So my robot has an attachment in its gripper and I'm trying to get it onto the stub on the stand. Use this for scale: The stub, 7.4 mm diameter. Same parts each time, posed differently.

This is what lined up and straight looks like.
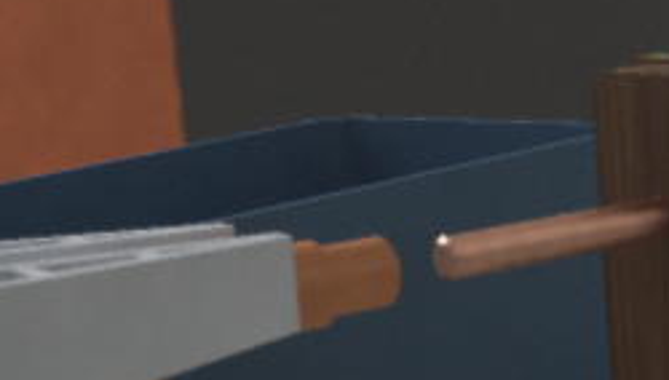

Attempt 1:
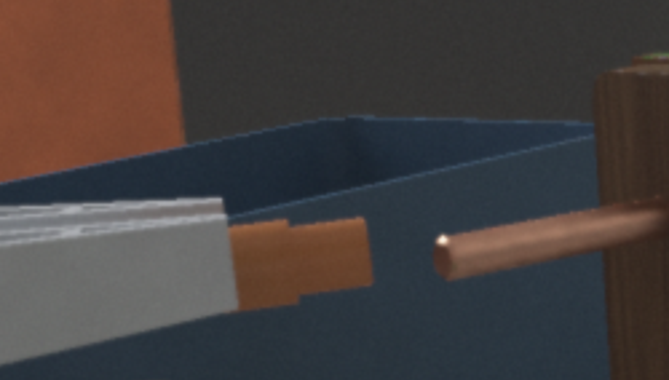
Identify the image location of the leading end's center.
[368, 251]
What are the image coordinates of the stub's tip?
[442, 259]
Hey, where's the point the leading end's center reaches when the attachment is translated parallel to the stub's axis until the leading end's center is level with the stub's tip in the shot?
[405, 244]

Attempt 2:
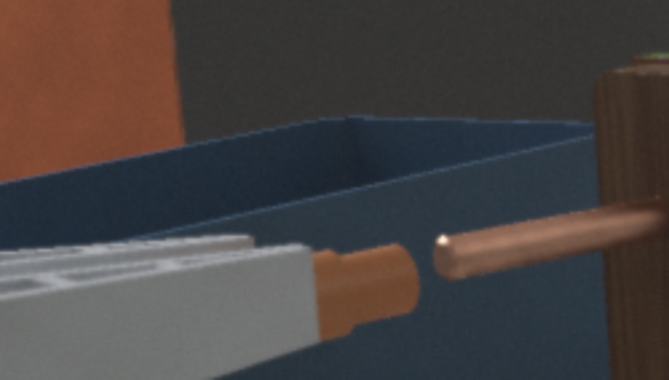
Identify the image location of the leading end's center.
[401, 278]
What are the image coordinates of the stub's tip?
[442, 259]
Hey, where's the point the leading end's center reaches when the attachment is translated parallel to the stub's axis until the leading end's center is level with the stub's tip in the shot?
[443, 270]

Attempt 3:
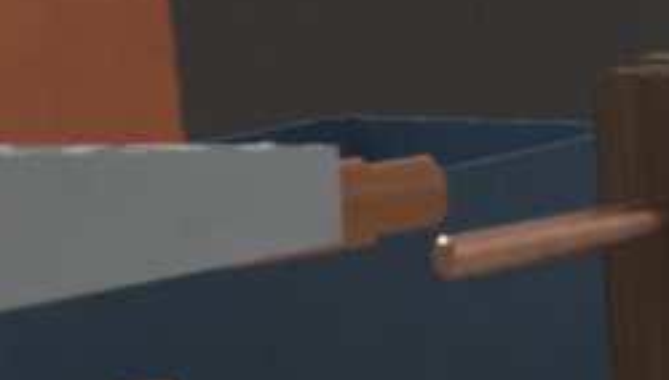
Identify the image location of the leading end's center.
[431, 189]
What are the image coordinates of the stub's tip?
[442, 259]
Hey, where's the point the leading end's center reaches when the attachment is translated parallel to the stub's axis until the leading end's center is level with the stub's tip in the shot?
[440, 188]

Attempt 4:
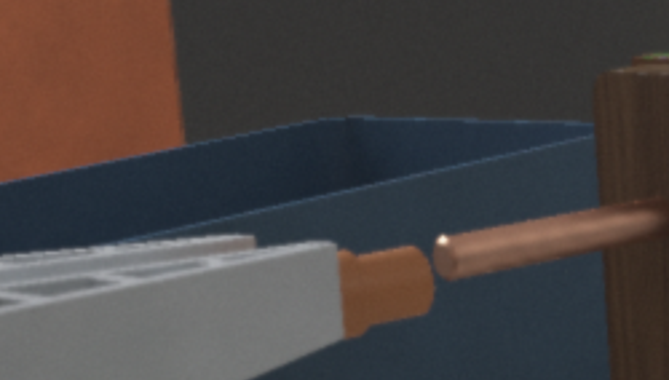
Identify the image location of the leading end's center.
[416, 280]
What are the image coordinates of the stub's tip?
[442, 259]
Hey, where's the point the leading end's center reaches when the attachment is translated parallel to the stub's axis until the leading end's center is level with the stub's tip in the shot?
[449, 274]
